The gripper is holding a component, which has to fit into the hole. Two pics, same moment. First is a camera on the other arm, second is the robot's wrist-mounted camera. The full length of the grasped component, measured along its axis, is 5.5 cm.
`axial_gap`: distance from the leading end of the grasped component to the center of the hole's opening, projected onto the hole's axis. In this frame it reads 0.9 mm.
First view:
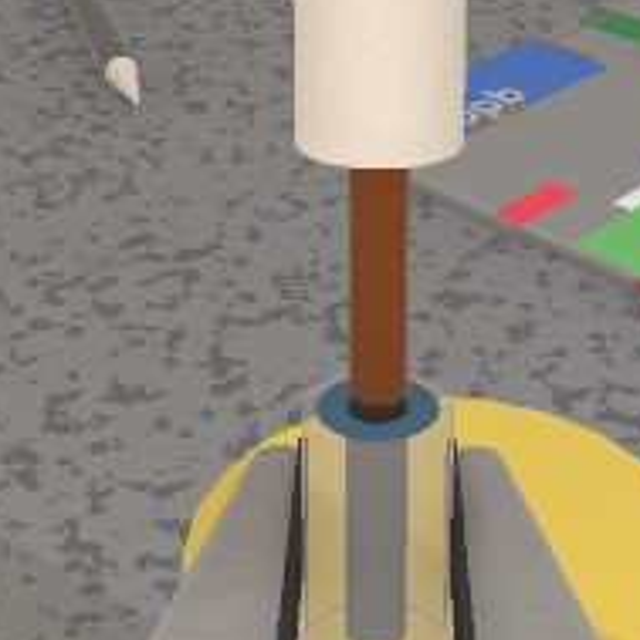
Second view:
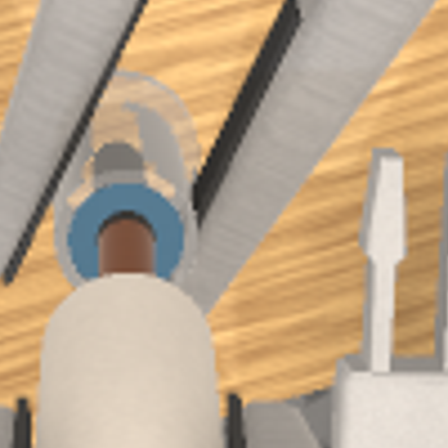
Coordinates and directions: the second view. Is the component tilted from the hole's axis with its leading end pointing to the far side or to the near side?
near side

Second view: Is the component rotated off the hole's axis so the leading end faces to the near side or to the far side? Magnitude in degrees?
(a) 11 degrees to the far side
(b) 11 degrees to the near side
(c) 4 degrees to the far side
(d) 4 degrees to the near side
d

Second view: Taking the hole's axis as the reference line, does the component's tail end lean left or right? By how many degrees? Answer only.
left, 2 degrees

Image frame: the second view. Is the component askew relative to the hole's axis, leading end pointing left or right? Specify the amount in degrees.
right, 2 degrees

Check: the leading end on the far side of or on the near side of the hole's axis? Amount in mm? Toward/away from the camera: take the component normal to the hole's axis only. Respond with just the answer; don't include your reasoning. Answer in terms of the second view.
0.0 mm

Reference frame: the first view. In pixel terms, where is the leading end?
[378, 396]

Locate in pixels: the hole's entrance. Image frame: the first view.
[377, 407]

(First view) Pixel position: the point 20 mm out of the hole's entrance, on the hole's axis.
[379, 133]

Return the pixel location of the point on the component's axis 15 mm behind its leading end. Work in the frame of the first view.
[379, 185]

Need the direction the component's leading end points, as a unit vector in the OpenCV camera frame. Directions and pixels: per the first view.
[-0.01, 0.97, 0.23]

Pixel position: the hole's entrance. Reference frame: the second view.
[126, 239]

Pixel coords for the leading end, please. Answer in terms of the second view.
[126, 243]

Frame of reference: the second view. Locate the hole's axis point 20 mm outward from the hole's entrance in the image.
[137, 340]

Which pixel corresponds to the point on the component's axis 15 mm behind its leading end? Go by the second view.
[127, 333]

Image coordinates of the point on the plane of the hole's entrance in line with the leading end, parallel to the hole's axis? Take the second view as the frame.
[125, 239]

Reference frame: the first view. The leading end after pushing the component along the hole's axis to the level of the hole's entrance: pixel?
[378, 407]

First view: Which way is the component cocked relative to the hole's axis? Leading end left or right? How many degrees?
0 degrees
